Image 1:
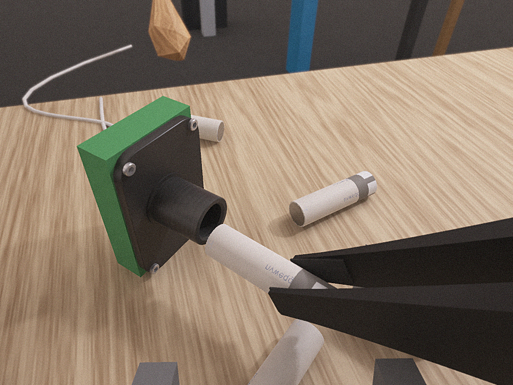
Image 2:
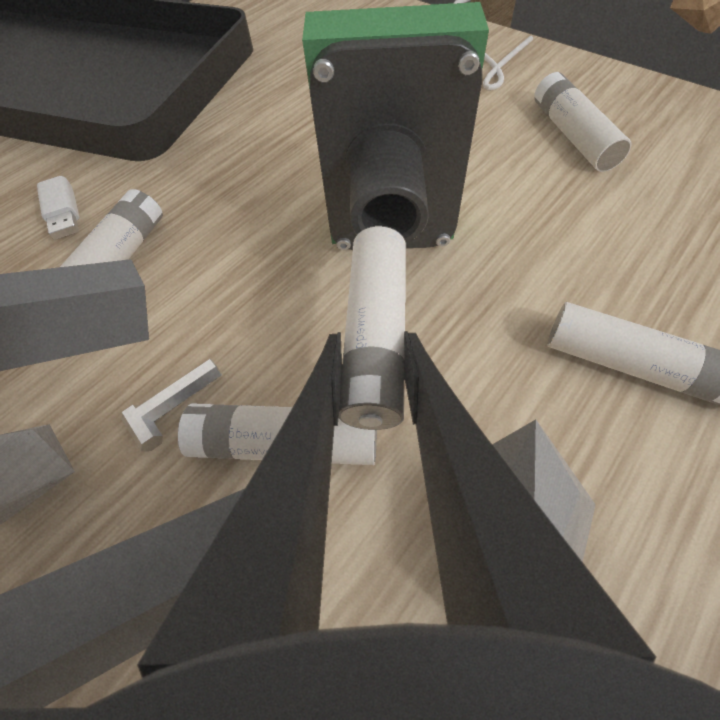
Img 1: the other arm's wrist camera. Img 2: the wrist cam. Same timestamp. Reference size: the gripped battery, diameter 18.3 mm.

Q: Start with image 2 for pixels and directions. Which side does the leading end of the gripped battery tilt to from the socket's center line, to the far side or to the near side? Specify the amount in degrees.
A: 0 degrees
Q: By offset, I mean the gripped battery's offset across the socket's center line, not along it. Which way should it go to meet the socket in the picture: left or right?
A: Right
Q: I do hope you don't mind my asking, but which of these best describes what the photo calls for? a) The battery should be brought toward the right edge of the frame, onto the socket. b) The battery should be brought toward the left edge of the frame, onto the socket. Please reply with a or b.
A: a
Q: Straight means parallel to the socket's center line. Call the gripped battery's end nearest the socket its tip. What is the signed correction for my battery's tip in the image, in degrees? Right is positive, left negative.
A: -4°
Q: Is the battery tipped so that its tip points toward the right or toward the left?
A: Its tip points toward the right.
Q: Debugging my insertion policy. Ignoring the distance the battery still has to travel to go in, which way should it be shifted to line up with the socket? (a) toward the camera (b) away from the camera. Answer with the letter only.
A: a
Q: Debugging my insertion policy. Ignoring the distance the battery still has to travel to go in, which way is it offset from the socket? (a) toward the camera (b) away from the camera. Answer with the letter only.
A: b
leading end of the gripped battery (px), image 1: x=216, y=239
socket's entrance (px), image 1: x=212, y=221
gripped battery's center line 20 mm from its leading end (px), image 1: x=247, y=258
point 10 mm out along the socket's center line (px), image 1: x=228, y=229
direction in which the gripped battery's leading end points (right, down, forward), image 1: [-0.81, -0.41, 0.42]
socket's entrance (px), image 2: x=389, y=219
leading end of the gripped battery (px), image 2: x=379, y=245
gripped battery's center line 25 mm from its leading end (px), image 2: x=376, y=302
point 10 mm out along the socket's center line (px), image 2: x=390, y=240
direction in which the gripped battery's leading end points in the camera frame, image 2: [0.05, -0.85, 0.52]
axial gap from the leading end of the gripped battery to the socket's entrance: 5 mm
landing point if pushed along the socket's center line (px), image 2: x=379, y=235
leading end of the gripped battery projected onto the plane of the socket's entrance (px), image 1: x=208, y=235
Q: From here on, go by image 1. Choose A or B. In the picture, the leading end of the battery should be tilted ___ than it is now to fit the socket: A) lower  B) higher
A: A
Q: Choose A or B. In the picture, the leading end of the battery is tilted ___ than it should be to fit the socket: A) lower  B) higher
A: B
